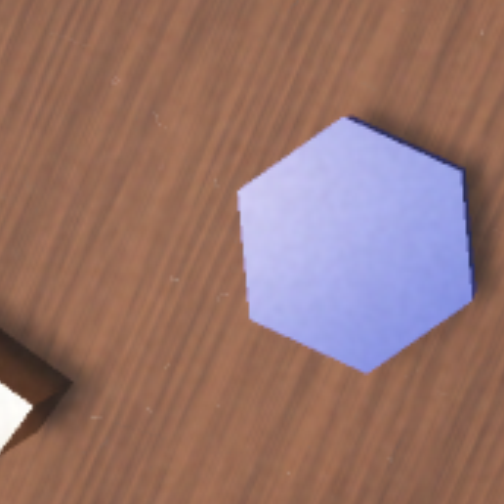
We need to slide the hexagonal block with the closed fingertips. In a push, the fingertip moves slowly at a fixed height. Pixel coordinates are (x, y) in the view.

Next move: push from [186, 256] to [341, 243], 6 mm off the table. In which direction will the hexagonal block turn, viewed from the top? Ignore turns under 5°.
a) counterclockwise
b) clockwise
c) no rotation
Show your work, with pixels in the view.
In the view, it goes mostly right.
The center of mass is at [359, 242].
The push's line passes through the center of mass.
Pushing right, through the center of mass, slides it with almost no turn.
Answer: c
